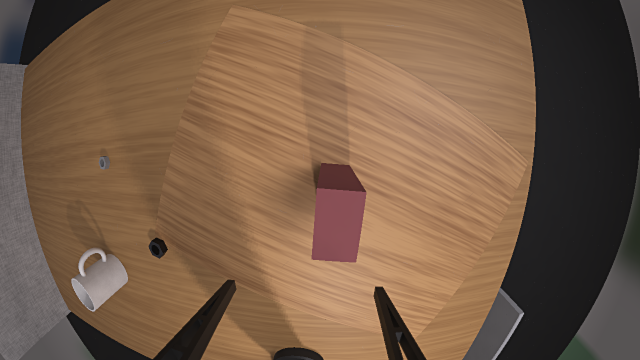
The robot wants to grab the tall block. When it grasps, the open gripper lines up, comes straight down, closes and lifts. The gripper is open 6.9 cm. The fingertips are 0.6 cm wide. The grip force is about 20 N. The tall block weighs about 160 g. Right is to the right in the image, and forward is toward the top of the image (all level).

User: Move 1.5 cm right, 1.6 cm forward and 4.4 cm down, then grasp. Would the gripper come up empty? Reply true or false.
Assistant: true
